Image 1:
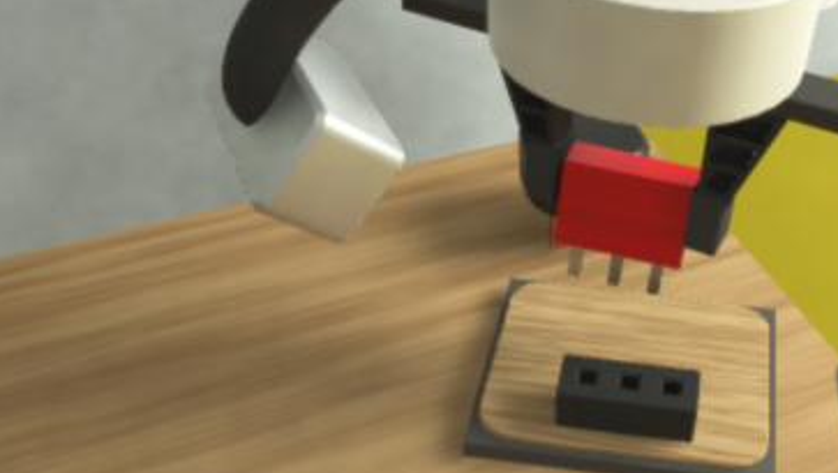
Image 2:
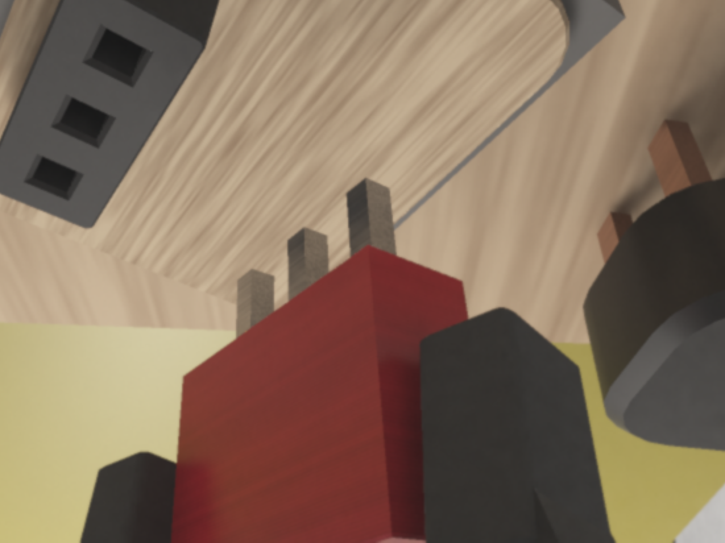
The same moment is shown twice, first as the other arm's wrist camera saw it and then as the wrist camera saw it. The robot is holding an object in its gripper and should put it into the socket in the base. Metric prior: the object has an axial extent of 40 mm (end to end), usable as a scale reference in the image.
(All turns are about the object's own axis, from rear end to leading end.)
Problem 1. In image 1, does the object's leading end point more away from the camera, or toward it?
away
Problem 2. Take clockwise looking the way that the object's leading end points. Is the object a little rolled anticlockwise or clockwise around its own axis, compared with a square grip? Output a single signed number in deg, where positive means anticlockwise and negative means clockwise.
+11
